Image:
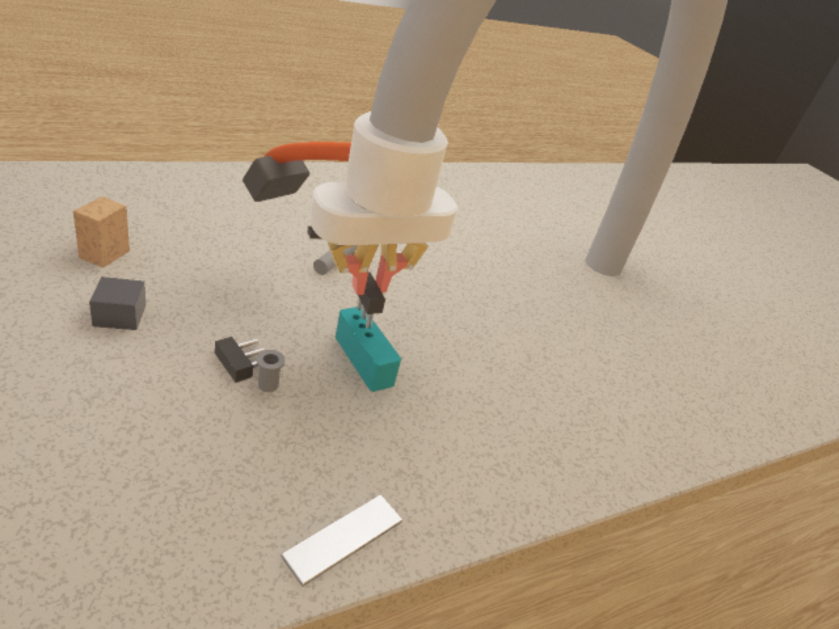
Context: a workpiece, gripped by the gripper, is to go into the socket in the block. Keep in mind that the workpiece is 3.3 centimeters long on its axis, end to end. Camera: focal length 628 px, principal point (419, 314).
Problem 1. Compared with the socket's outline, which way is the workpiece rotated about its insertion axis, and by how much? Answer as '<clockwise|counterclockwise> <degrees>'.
clockwise 8
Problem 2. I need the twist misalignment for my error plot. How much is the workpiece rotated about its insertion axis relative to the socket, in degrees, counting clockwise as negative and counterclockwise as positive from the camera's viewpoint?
-8°
